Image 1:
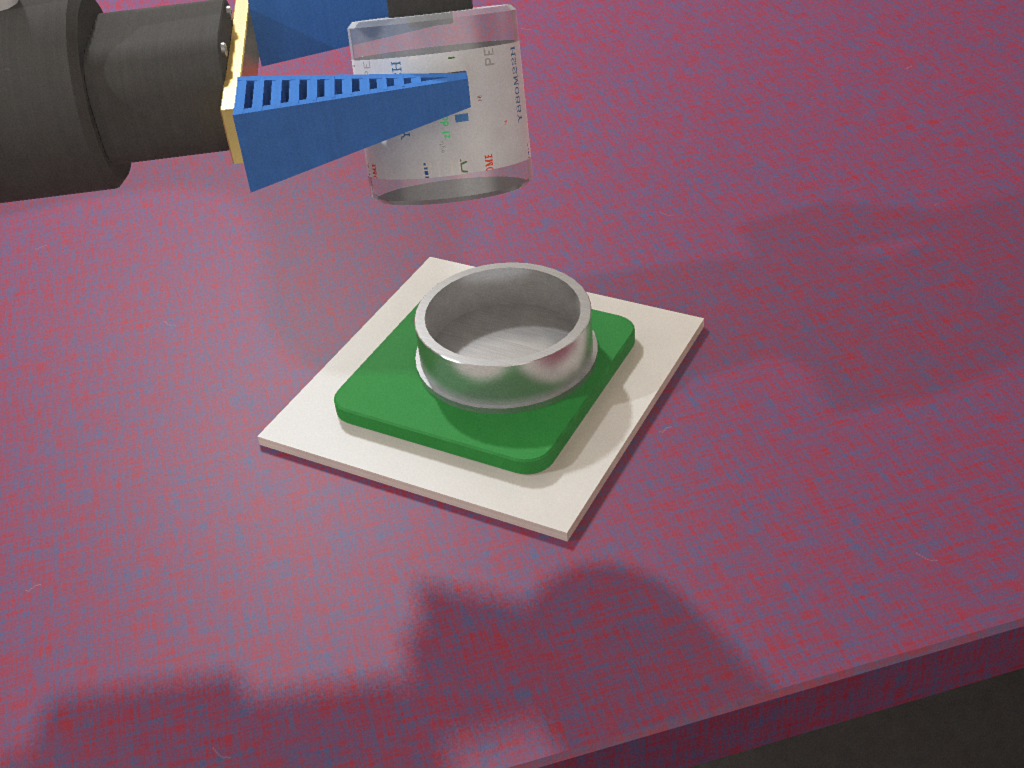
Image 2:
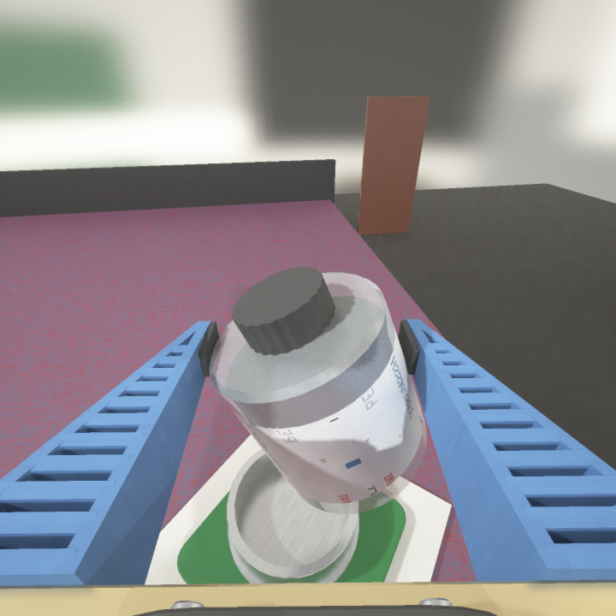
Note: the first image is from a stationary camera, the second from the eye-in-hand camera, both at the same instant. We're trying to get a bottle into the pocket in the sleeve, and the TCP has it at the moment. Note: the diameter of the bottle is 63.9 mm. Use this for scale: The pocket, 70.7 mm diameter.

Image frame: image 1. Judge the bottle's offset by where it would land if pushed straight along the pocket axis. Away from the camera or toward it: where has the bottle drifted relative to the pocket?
Toward it

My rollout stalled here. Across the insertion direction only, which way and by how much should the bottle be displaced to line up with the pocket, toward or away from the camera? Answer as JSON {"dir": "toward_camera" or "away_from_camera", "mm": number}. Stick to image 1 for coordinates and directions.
{"dir": "away_from_camera", "mm": 29.9}

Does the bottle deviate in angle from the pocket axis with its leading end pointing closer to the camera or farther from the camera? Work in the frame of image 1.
Closer

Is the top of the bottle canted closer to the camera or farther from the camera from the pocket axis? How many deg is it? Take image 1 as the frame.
Farther, 21°

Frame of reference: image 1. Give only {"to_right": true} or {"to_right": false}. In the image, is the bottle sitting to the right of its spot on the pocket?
{"to_right": false}

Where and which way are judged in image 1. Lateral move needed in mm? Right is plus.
15.4 mm
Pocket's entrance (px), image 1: (502, 311)
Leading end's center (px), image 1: (452, 190)
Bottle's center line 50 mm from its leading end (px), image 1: (436, 59)
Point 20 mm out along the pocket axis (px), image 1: (498, 274)
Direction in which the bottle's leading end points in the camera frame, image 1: [0.11, 0.95, 0.29]
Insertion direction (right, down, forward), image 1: [0.08, 0.78, 0.62]
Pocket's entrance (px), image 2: (292, 497)
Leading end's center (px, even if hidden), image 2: (351, 437)
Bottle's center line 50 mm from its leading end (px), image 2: (309, 357)
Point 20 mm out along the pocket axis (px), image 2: (291, 479)
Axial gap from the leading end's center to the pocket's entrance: 81.9 mm
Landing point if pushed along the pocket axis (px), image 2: (342, 526)
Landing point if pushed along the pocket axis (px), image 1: (472, 355)
